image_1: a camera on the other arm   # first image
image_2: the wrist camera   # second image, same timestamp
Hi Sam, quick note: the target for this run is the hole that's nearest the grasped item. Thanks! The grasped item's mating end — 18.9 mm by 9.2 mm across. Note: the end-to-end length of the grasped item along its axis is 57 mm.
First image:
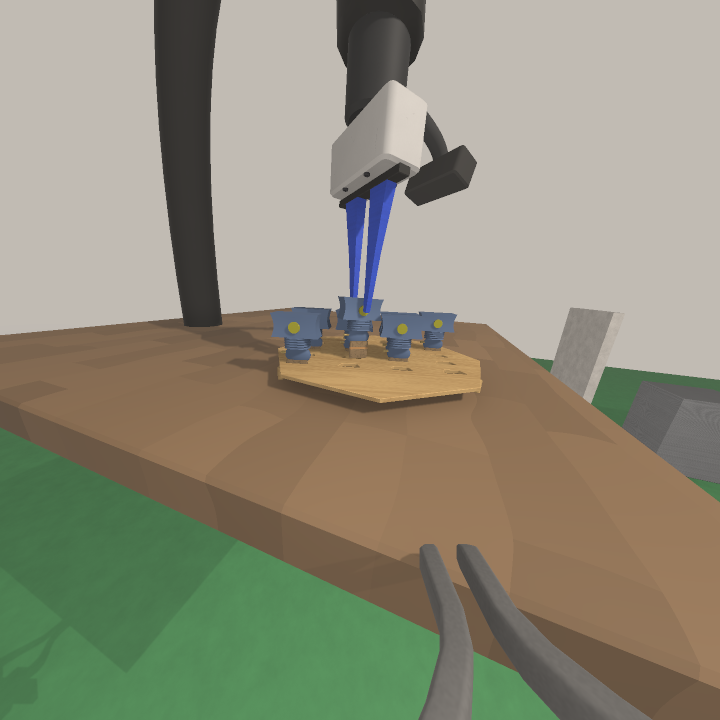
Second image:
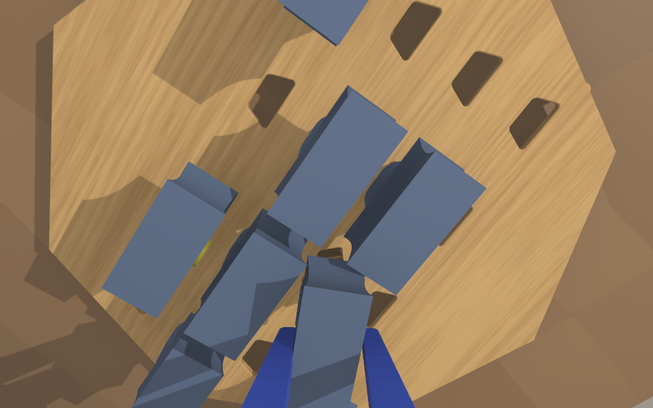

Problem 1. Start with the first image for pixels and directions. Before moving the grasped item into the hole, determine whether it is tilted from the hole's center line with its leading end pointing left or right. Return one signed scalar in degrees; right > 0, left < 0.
-1

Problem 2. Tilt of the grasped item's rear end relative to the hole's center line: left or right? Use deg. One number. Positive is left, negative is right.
-1

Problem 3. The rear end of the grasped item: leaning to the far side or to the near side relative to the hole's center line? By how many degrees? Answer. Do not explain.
far side, 2 degrees

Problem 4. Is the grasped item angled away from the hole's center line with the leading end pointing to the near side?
yes

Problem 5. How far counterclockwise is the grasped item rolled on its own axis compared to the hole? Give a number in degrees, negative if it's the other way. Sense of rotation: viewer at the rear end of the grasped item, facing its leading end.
26
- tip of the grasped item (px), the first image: (356, 356)
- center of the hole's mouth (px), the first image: (351, 356)
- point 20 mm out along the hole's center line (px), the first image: (352, 337)
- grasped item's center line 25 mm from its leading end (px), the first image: (358, 332)
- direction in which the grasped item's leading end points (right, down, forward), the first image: [-0.07, 0.96, 0.27]
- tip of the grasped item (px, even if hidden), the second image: (327, 267)
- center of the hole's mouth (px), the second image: (319, 275)
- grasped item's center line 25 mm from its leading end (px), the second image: (326, 298)
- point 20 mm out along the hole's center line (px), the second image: (319, 302)
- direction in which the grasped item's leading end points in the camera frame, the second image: [0.01, -0.29, 0.96]
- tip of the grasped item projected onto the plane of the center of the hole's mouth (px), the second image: (327, 266)
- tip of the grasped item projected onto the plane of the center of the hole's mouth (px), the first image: (356, 357)

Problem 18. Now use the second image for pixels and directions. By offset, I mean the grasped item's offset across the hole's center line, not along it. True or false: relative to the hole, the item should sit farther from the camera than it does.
True

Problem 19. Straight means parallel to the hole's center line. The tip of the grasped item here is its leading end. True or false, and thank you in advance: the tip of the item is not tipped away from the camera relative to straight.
False

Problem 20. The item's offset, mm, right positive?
2.9 mm

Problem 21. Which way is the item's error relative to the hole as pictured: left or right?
Right
